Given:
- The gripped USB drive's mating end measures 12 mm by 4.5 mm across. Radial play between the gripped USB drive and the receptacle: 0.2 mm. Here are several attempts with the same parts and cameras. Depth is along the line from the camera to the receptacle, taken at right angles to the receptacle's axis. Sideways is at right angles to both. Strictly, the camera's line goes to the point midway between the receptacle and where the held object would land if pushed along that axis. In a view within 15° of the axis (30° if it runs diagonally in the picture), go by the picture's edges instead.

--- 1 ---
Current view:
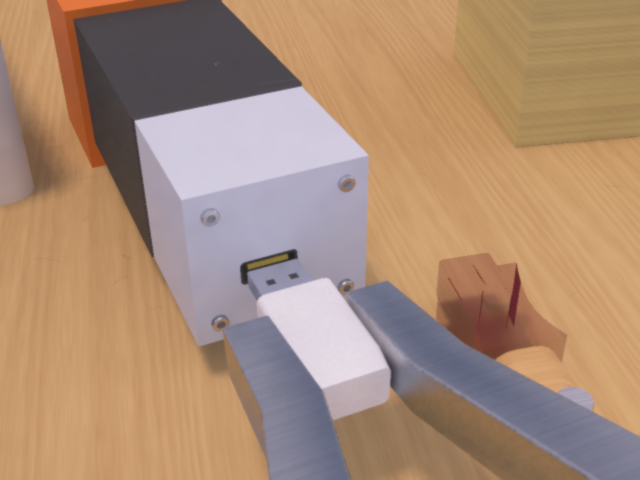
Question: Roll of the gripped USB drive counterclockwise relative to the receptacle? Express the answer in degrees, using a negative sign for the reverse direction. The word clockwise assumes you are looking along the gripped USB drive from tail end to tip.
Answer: 0

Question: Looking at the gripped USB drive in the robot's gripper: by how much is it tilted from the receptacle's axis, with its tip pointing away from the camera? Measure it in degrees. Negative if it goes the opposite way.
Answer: 0

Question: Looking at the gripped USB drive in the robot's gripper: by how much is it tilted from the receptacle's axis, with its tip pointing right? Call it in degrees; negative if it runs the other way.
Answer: 0

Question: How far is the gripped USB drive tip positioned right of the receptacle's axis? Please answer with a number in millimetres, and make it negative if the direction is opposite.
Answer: 0.0
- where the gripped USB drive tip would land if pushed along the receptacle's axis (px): x=269, y=266

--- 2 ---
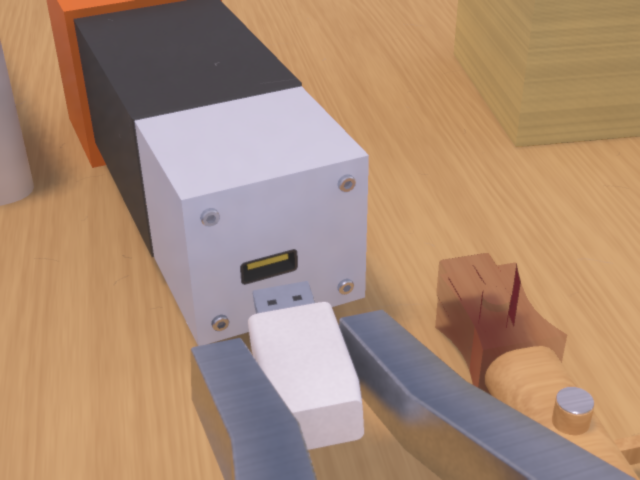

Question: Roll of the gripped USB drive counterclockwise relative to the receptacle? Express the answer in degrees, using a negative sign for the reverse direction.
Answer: 2

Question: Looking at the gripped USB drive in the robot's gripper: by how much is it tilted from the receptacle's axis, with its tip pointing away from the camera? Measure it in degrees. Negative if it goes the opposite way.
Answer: 9

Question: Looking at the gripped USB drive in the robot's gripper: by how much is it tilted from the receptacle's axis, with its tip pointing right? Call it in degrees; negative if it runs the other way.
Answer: 10

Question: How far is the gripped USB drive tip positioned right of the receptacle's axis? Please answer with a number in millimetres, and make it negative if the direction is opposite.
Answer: -1.1
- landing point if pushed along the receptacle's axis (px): x=260, y=262

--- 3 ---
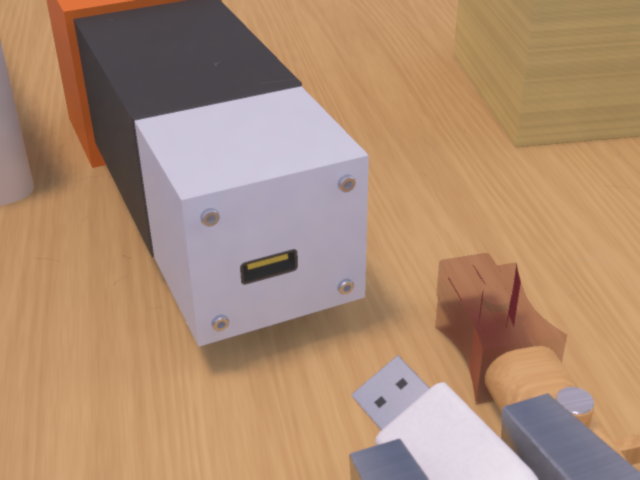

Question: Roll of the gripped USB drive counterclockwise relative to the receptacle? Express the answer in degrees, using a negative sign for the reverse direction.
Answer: 26

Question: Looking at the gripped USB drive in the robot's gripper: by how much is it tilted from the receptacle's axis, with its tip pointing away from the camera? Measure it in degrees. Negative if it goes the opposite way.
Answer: -5

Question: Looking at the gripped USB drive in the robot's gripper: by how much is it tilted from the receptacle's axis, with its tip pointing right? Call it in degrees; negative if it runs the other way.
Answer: -6

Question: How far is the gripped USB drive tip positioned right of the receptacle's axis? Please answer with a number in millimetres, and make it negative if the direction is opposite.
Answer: 5.3
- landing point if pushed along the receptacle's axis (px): x=296, y=265

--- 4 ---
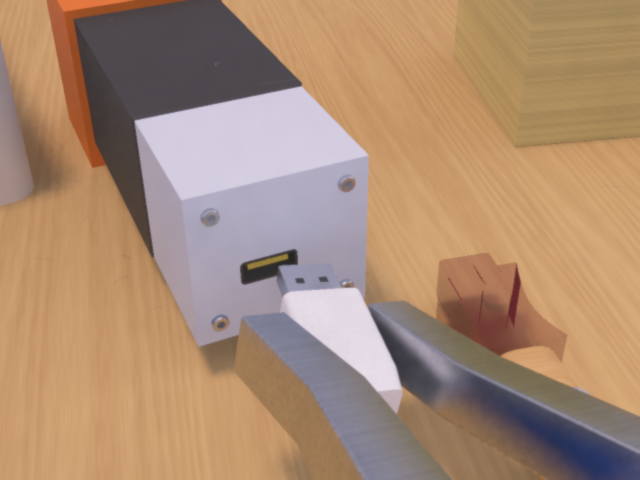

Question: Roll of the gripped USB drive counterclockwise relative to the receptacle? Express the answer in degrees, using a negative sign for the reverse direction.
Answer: -9

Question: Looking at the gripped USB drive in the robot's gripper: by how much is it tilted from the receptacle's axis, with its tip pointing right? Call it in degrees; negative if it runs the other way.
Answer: 8

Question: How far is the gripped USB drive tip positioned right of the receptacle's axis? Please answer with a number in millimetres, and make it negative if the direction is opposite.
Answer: 5.6
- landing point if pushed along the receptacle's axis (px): x=293, y=257

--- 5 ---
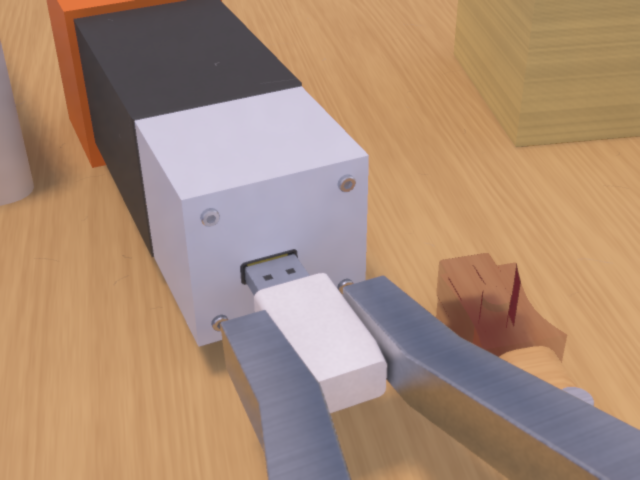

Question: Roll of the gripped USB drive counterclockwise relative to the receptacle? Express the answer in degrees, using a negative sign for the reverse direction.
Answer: 0

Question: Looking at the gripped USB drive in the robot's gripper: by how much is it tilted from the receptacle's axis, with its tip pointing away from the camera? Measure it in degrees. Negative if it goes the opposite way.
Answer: 0

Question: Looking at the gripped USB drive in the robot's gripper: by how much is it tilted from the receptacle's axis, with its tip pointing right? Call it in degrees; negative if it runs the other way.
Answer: 0

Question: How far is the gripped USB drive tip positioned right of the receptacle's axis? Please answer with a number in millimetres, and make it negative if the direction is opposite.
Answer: 0.0
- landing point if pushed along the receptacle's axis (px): x=269, y=266
